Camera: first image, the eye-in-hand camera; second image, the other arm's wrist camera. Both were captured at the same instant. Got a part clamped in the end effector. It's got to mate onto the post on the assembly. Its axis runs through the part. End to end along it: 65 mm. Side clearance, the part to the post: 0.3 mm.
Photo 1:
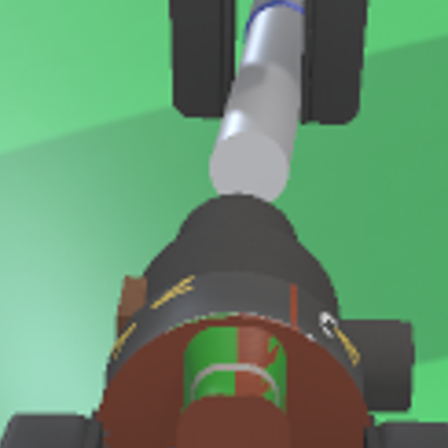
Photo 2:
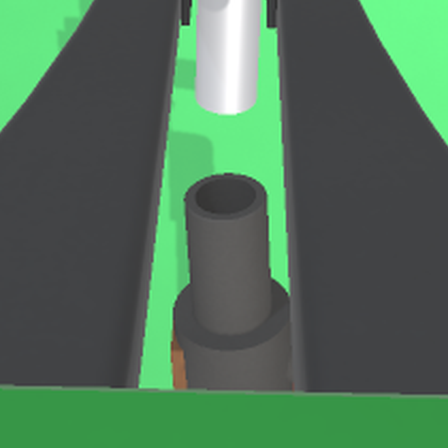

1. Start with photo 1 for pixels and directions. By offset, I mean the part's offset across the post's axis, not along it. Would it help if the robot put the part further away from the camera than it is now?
No

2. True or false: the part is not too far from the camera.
False

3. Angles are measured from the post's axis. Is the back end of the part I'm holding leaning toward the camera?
Yes.

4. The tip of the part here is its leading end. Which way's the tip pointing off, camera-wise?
Away from the camera.
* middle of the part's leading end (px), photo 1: [237, 254]
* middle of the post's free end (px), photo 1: [248, 170]
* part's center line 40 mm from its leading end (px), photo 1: [234, 395]
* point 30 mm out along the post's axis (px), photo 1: [224, 271]
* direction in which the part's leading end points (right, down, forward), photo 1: [-0.02, -0.43, 0.90]
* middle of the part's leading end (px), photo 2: [225, 195]
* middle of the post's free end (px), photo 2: [226, 96]
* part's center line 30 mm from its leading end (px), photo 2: [234, 347]
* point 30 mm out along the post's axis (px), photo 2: [220, 253]
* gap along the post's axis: 20 mm
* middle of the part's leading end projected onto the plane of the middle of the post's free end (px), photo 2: [229, 88]
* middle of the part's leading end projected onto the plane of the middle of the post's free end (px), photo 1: [252, 188]

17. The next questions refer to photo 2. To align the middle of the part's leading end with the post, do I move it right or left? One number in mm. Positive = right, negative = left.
0

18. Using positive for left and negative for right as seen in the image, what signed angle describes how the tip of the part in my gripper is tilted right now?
4°
